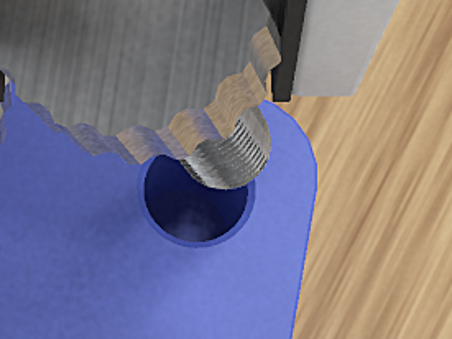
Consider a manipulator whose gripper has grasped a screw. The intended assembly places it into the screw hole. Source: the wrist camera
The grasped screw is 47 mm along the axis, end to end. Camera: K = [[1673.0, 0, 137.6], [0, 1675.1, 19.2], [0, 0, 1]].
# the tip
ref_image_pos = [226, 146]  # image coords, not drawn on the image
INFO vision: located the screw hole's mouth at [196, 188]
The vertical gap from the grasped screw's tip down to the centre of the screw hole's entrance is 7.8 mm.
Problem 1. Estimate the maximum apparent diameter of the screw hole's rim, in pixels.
105 px

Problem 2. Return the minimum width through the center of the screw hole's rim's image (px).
102 px

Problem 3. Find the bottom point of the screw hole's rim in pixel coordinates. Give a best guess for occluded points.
[196, 240]

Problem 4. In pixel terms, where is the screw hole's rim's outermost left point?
[143, 188]

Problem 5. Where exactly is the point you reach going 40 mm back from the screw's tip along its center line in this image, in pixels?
[144, 21]

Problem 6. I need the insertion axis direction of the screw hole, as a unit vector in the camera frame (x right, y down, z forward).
[-0.04, 0.31, 0.95]

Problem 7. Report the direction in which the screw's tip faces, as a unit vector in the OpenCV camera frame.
[0.22, 0.33, 0.92]

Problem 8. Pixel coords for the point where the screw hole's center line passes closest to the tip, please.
[201, 172]

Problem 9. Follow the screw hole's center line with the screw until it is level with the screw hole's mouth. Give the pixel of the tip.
[220, 163]

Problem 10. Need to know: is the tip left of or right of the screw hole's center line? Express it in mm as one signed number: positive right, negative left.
3

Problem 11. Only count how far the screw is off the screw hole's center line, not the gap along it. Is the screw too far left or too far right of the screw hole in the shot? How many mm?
Right, 3 mm

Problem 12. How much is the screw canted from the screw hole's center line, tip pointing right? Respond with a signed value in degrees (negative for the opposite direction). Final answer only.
15

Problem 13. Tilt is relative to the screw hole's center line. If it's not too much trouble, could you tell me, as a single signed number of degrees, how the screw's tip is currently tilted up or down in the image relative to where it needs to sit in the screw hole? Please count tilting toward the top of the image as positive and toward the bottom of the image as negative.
-2°

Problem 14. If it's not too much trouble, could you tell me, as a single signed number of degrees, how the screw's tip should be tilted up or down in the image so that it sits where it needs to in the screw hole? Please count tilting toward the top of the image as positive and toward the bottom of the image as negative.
+2°

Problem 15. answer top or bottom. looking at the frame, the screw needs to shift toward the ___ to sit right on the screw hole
bottom
